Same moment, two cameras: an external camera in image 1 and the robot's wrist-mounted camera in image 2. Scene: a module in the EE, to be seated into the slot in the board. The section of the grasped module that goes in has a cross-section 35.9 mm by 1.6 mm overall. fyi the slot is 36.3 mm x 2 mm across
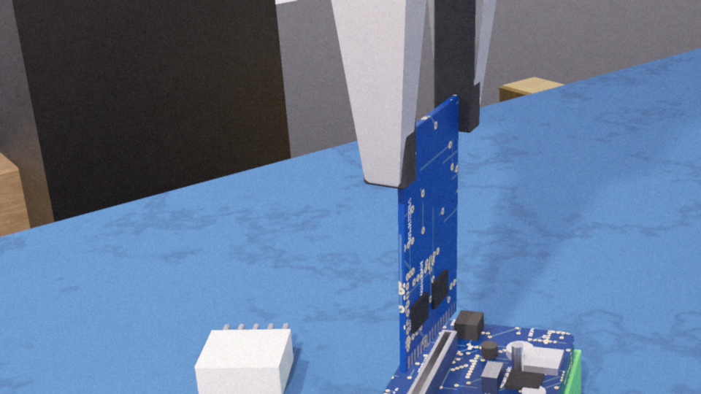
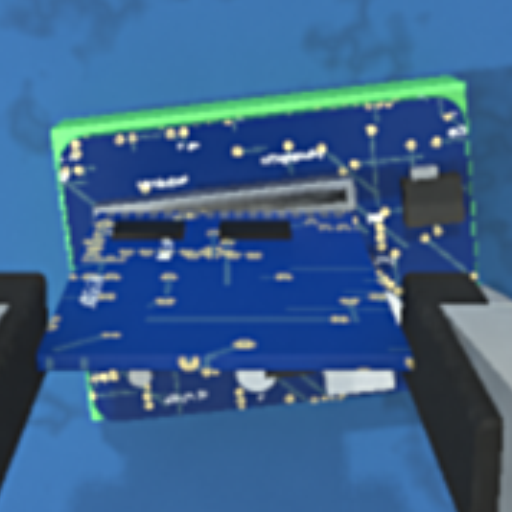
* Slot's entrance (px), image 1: [431, 363]
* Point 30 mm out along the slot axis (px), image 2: [223, 249]
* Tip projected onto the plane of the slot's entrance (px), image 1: [430, 363]
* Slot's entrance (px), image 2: [224, 209]
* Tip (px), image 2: [224, 217]

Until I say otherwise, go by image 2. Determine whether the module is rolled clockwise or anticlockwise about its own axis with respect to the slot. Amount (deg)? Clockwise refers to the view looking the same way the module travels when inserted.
7° clockwise

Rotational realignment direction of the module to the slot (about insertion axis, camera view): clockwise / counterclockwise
counterclockwise
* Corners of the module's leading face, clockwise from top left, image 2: [97, 211], [350, 211], [350, 222], [98, 222]
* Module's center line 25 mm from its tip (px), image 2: [224, 261]
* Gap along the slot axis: 7.1 mm

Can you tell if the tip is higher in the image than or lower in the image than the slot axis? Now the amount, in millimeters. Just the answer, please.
0.1 mm higher
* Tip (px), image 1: [429, 340]
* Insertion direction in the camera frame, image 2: [0.00, -0.23, 0.97]

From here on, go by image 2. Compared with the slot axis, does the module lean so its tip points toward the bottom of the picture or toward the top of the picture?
Up

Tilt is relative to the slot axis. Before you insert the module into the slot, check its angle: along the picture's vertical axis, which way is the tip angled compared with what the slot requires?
Up
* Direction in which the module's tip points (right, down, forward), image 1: [0.03, 0.93, 0.38]
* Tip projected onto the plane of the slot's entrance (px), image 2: [224, 208]
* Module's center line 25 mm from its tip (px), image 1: [429, 255]
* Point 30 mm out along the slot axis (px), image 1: [425, 262]
